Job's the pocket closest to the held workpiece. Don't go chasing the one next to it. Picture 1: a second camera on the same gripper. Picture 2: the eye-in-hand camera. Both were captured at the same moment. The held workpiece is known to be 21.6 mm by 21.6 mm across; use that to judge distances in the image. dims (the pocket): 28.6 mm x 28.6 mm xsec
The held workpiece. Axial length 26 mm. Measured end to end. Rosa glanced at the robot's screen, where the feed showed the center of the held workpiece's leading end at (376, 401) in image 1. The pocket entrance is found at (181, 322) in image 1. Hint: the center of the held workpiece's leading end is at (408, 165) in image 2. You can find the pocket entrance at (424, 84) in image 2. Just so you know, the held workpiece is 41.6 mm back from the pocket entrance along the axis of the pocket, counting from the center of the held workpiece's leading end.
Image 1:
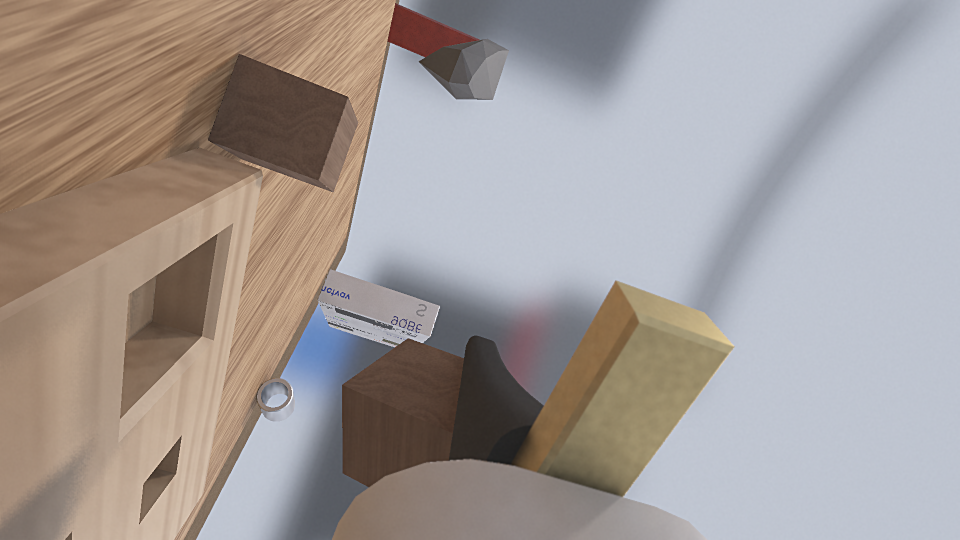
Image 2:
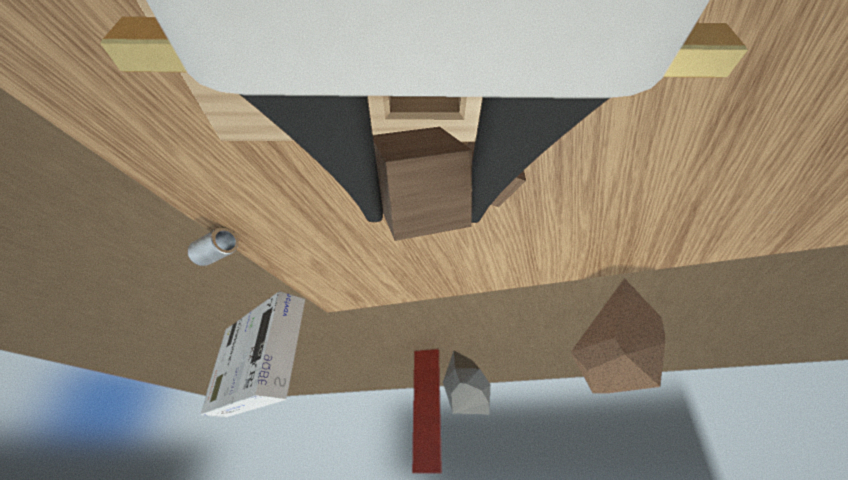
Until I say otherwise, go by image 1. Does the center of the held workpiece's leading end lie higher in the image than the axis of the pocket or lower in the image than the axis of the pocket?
Lower
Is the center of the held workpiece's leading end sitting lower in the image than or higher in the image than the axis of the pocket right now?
Lower
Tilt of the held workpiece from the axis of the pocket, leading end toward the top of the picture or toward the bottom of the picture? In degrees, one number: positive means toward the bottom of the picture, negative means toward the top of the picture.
-5.5
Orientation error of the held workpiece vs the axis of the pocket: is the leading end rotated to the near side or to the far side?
Far side
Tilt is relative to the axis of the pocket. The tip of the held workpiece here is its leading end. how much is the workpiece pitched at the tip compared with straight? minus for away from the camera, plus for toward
-31.0°
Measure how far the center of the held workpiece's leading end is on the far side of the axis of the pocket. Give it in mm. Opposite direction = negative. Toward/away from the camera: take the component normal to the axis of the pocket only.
3.5
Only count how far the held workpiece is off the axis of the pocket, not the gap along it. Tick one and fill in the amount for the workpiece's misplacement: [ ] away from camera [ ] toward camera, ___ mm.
Away from camera, 3.5 mm
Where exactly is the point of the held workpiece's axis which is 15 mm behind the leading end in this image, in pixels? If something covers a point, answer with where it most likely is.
(435, 427)
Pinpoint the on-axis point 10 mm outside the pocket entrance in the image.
(232, 338)
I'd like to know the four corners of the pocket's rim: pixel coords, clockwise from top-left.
(136, 298), (227, 234), (210, 338), (126, 426)
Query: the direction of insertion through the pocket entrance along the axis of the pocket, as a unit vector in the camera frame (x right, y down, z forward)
[-0.93, -0.33, -0.15]
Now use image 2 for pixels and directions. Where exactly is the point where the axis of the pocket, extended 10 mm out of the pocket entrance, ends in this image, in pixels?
(424, 101)
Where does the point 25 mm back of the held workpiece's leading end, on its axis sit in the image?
(430, 195)
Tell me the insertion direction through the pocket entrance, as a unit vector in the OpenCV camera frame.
[0.00, -0.84, 0.54]
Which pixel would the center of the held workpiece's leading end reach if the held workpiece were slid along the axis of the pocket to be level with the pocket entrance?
(410, 84)
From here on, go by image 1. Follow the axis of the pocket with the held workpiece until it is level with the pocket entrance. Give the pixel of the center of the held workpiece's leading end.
(178, 343)
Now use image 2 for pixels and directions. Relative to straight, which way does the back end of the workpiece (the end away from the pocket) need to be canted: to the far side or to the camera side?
Far side
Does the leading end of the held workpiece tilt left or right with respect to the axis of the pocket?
Left
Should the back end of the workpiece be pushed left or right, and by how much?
Left, 14.9°
